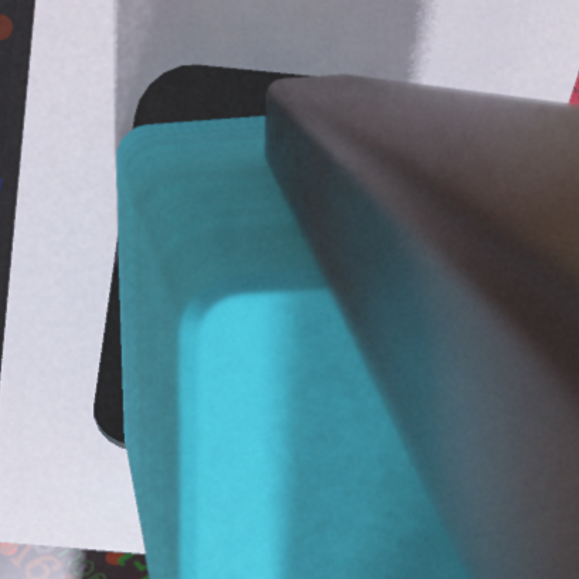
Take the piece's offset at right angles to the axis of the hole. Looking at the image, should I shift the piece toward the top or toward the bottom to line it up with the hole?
Shift it toward the top of the image.
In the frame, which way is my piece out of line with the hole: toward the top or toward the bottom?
bottom
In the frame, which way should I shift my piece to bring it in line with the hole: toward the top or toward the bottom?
top
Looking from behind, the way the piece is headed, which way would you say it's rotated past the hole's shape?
Counterclockwise.
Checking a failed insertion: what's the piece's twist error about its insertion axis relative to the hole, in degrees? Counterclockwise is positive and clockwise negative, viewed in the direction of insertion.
9.6°
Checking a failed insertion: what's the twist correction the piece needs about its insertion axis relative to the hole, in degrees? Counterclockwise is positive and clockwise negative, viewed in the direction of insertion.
-9.6°
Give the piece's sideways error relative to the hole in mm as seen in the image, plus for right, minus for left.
-1.4 mm
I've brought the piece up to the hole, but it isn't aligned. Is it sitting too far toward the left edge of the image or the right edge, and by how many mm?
The left edge, 1.4 mm
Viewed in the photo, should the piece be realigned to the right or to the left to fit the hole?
Right
